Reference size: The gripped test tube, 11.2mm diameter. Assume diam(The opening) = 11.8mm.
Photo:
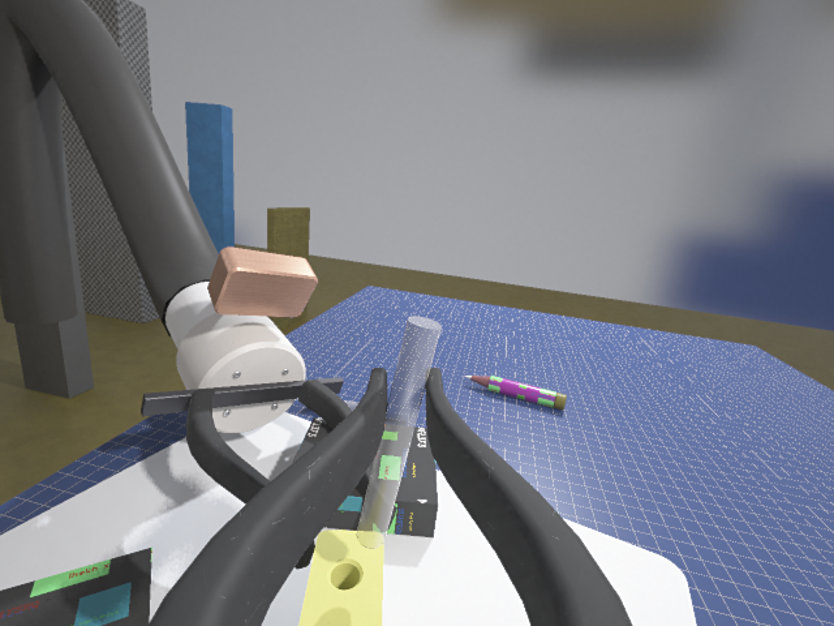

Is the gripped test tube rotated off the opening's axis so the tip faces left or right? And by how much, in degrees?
Left, 7 degrees

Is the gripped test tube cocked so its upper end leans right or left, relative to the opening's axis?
Right

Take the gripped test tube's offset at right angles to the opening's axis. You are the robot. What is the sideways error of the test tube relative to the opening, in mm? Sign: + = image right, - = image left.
+8.5 mm

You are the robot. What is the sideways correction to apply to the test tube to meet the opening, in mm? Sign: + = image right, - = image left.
-8.5 mm

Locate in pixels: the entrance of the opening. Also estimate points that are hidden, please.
(345, 573)

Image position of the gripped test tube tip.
(370, 537)

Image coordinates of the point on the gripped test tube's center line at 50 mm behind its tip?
(398, 426)

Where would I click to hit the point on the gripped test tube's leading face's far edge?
(371, 527)

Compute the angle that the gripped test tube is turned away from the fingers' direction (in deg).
90 degrees

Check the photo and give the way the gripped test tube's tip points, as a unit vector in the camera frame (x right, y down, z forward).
[-0.23, 0.93, 0.28]

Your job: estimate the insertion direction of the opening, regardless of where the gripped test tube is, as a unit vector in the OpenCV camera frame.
[-0.11, 0.95, 0.28]

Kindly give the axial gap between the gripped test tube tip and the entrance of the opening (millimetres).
18.6 mm

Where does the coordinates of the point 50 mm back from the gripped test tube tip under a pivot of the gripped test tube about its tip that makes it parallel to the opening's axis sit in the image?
(381, 423)

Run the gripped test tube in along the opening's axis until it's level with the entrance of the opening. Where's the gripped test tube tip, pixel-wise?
(366, 575)
